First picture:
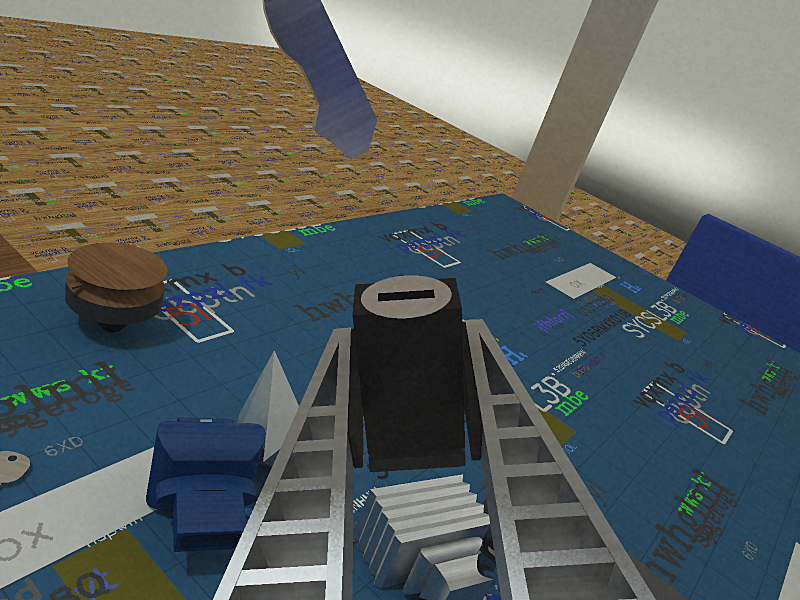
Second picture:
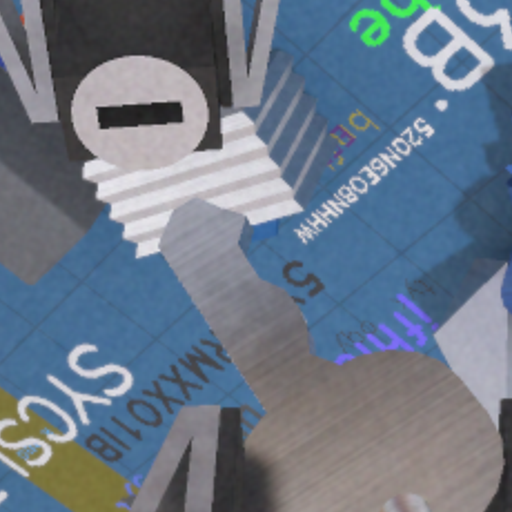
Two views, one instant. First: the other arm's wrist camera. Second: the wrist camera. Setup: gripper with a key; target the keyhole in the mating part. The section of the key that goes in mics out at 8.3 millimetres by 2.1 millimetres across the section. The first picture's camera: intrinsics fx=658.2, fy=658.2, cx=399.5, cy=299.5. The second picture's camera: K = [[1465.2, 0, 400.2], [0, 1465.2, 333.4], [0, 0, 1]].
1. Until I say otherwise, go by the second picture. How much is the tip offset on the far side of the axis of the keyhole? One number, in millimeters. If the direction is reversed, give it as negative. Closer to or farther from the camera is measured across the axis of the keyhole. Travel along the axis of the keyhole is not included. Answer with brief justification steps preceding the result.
The second picture: tip at (188, 211), keyhole at (140, 114)
The first picture: tip at (358, 154), keyhole at (406, 295)
Let g be the gap along the axis, d the offset away from the second picture's camera, and s the offset to the right in the second picture
s ≈ 4.6 mm
In the second picture it looks 8.6 mm out along the axis: 0.54 g + 0.84 d - 0.02 s = 8.6
In the first picture it looks 19.3 mm out along the axis: 0.88 g + 0.46 d + 0.05 s = 19.3
Solving: g = 24.5 mm, d = -5.4 mm
Answer: -5.4

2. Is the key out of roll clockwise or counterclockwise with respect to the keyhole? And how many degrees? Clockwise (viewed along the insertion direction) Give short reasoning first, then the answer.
Across its tip, its midline runs from (176, 218) to (199, 204)
Matched to the keyhole, that would run from (175, 215) to (200, 207)
So it's rolled about 17° counterclockwise
Answer: counterclockwise, 17°

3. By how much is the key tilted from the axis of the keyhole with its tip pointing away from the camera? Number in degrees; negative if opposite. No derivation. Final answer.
0

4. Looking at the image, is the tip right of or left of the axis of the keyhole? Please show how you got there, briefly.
Tip at (188, 211), keyhole at (140, 114)
Gap along the axis ≈ 24.3 mm
Pushed straight in, it lands at (183, 72)
Its miss has a component of 44.0 px right
Scale that way ≈ 9.66 px/mm
Offset = 44.0 / 9.66 = 4.6 mm
Answer: right
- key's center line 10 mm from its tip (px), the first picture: (323, 83)
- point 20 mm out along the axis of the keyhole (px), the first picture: (397, 172)
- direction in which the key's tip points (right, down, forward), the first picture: [0.42, 0.82, 0.39]
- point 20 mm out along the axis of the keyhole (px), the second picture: (139, 228)
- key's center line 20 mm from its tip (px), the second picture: (282, 345)
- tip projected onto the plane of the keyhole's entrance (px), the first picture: (373, 312)

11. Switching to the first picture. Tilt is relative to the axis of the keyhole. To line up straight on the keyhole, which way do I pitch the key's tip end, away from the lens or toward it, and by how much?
Away from the lens, 3°

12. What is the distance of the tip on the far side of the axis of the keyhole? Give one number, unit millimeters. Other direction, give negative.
-4.5
